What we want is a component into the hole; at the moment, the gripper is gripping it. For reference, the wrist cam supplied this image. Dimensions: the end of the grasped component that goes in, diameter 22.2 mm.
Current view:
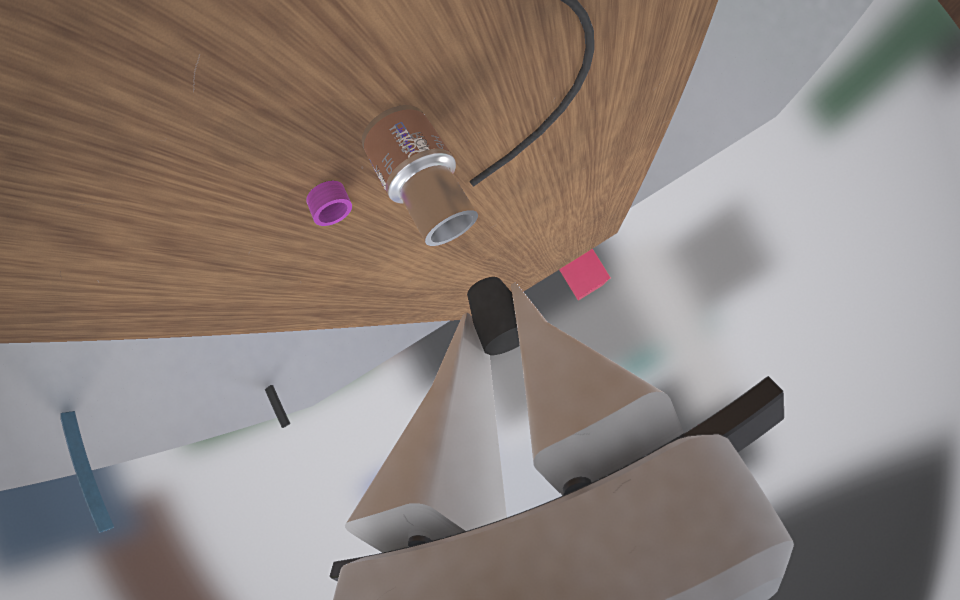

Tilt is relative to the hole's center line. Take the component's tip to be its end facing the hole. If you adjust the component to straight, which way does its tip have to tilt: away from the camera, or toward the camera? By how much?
Toward the camera, 18.6 degrees

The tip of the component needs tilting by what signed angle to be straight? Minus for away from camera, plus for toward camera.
+18.6°

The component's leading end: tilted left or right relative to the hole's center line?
right

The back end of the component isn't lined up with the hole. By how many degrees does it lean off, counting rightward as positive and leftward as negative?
-3.2°

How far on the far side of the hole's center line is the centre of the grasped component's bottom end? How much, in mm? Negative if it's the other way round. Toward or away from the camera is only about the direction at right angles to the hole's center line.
-4

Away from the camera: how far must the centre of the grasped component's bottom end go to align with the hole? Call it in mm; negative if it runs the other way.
4
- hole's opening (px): [451, 228]
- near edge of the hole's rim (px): [447, 220]
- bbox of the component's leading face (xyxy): [467, 276, 501, 299]
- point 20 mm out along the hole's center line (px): [472, 263]
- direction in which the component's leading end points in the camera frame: [-0.38, -0.80, 0.46]
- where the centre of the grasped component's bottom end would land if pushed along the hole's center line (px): [448, 227]
